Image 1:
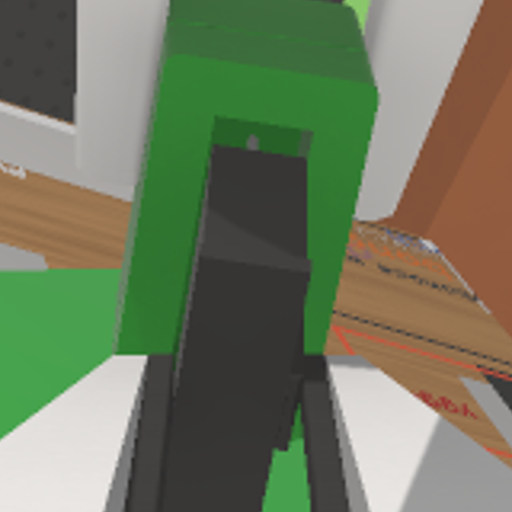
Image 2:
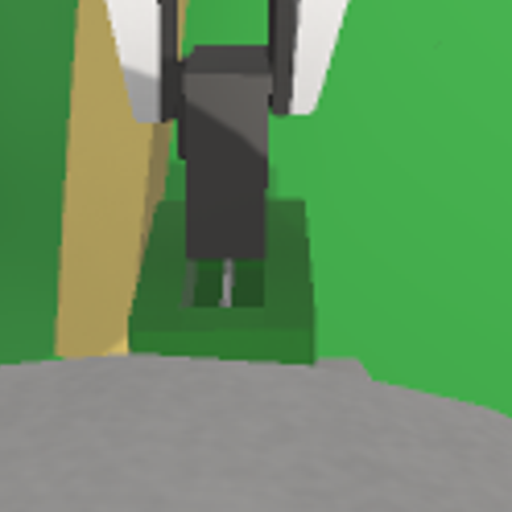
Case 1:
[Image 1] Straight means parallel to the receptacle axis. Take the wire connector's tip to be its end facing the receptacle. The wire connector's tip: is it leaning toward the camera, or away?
toward

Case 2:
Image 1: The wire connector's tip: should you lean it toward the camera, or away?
away

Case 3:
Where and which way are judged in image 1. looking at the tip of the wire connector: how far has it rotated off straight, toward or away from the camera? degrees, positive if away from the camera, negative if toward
-6.3°

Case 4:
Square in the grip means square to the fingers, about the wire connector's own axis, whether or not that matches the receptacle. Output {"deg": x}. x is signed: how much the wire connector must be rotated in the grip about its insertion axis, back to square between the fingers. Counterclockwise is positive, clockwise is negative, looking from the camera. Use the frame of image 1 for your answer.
{"deg": 8.7}

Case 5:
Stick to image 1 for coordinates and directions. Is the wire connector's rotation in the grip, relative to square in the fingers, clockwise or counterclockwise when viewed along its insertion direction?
Clockwise

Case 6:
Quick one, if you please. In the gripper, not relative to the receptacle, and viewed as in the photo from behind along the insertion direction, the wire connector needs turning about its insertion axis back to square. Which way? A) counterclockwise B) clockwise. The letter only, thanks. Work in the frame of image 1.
A

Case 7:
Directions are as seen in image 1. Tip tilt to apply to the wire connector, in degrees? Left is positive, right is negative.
+3.8°

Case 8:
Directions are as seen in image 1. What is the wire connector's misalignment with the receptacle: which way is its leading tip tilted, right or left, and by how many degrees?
Right, 3.8 degrees

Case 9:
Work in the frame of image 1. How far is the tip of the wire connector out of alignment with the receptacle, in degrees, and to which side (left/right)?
3.8 degrees, right
